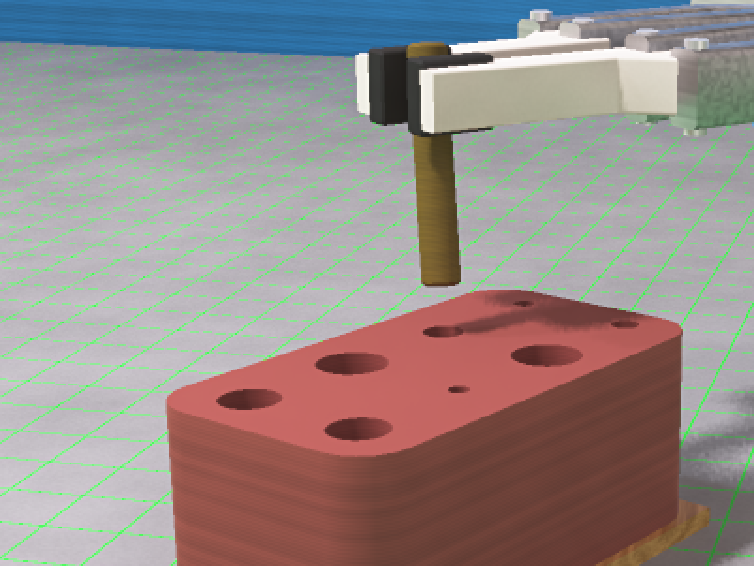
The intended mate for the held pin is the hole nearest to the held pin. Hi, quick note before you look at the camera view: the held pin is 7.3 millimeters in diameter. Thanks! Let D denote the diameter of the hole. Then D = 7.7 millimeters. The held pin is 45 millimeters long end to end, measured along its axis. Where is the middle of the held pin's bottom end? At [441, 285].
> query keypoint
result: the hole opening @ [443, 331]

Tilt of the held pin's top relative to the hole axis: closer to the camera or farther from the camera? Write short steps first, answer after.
If it were straight, the held pin would be seen about 75° from end-on
It's seen about 86° from end-on
Its top leans 86 - 75 = 11° farther from the camera, so its tip points closer to the camera
=> Farther

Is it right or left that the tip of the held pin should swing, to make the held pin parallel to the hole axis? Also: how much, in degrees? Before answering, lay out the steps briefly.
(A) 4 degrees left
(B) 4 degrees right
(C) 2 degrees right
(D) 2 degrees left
Tip at [441, 285]
30 mm back along its center line: [431, 123]
If it were straight, that would be at [438, 125]
The difference has a component of 7.0 px left
At about 5.51 px/mm, that's 7.0 / 5.51 = 1.3 mm
Its top leans asin(1.3 / 30) = 2° that way, so its tip points right
=> D
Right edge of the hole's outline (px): [463, 331]
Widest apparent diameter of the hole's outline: 41 px
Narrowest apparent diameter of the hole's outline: 12 px
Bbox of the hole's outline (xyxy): [422, 325, 463, 337]
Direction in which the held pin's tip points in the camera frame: [0.05, 0.99, 0.10]
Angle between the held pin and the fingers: 86 degrees
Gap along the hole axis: 9.0 mm
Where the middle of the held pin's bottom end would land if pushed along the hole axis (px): [442, 331]
